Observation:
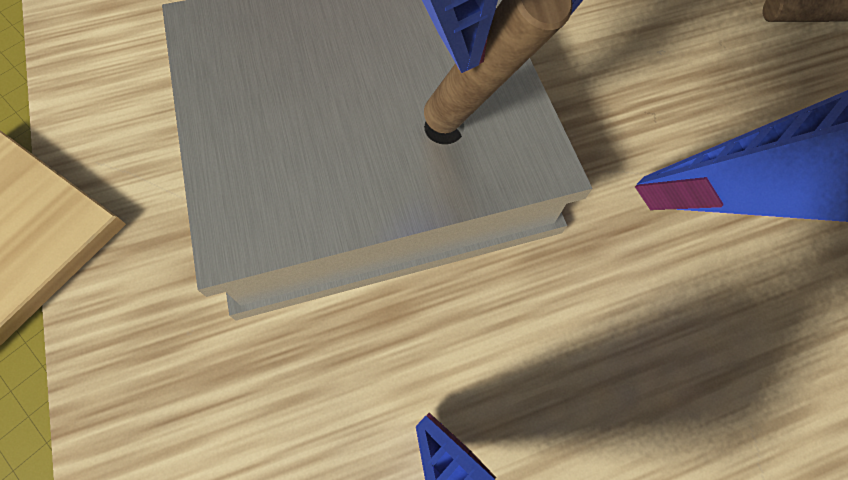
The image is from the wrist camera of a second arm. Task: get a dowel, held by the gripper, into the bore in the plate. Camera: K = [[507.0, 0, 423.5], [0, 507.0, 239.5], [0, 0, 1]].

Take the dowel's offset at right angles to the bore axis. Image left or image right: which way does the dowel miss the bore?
Image left
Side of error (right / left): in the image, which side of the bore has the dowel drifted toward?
Left
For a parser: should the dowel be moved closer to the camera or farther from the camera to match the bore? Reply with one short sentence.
It should be moved closer to the camera.
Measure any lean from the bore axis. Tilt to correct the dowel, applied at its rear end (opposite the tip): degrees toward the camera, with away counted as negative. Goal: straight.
-15°
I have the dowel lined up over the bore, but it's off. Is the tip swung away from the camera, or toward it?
Away from the camera.
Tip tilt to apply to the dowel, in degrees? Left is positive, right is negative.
-16°
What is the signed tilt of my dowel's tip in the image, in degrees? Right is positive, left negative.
-16°
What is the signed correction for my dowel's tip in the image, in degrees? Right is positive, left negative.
16°
